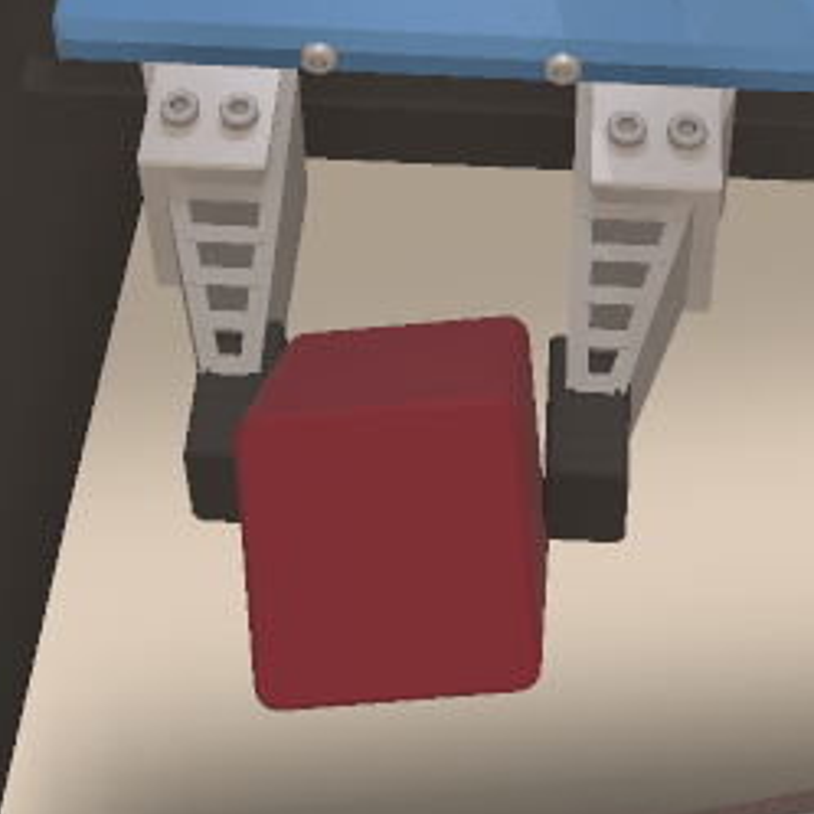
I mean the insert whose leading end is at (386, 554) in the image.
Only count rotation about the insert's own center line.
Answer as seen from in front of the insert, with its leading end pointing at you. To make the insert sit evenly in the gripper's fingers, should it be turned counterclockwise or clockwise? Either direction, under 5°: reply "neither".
Clockwise

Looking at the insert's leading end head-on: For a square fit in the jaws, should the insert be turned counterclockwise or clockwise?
Clockwise

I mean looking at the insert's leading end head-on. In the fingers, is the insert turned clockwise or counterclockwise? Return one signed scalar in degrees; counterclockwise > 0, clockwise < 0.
7.6
